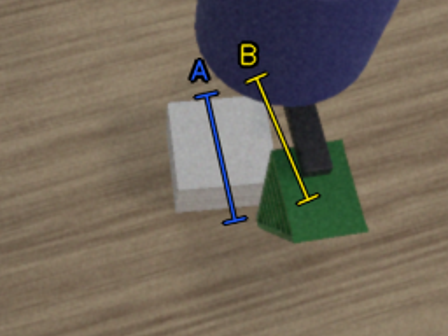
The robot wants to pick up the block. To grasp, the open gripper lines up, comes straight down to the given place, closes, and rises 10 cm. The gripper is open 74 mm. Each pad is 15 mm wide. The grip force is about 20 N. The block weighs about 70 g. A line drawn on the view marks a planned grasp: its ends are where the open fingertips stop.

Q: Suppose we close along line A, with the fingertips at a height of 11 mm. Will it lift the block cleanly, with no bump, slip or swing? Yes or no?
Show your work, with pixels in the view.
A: Open fingertips: (206, 95) and (234, 220)
Way in: clear.
The fingers overlap it by 21 mm from their tips.
Width at the pads: 49 mm
Once gripped, the pads press on it head-on.
Weight: about 70 g
Center of mass: (219, 154), 1 mm horizontally from the middle of where it's gripped
The pads can hold that.
Answer: Yes
